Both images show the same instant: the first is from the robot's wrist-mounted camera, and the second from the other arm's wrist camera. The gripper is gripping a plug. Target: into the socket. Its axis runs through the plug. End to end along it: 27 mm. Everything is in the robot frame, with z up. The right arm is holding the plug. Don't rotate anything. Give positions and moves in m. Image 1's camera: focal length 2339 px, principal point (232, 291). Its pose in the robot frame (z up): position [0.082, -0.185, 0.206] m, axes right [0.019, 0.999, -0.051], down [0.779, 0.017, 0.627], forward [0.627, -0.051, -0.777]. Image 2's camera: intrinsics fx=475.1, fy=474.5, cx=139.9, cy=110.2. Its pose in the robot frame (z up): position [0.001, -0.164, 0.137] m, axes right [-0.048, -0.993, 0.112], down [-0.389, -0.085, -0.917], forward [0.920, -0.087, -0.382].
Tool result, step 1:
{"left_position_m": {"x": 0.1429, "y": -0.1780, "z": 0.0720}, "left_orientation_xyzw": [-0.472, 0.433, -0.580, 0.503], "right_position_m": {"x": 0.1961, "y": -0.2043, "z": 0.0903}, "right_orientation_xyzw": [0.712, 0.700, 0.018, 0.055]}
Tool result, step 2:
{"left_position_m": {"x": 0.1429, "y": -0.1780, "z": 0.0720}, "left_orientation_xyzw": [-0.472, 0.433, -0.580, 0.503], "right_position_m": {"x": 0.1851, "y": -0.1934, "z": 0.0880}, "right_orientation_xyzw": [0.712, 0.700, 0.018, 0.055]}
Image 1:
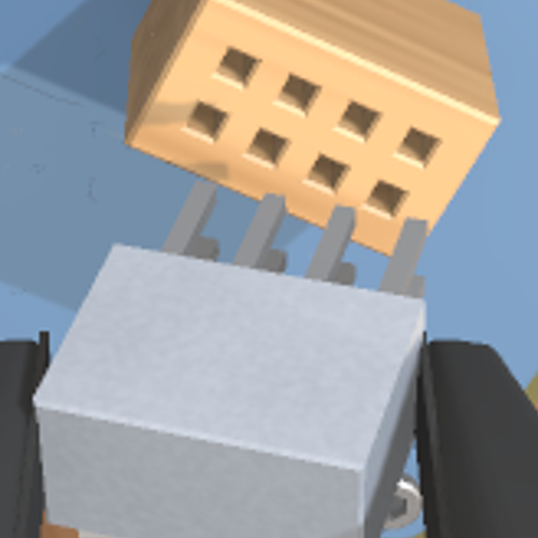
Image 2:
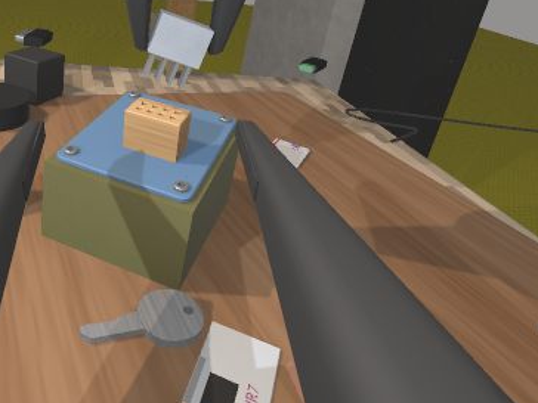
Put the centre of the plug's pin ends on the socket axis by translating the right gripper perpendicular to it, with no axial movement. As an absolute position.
{"x": 0.1842, "y": -0.1930, "z": 0.0879}
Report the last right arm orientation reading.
[0.712, 0.700, 0.018, 0.055]
